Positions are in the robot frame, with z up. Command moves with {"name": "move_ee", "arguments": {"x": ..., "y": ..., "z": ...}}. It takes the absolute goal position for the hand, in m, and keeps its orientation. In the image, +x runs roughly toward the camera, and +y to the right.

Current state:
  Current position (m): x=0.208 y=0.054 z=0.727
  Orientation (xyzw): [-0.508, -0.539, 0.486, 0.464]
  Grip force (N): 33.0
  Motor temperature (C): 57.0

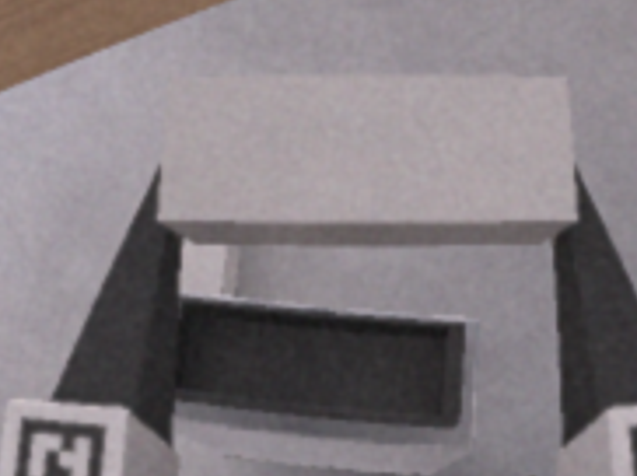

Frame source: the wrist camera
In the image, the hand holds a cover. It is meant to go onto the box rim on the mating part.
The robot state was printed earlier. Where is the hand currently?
x=0.208 y=0.054 z=0.727
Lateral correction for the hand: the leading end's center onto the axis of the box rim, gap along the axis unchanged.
{"name": "move_ee", "arguments": {"x": 0.236, "y": 0.045, "z": 0.727}}
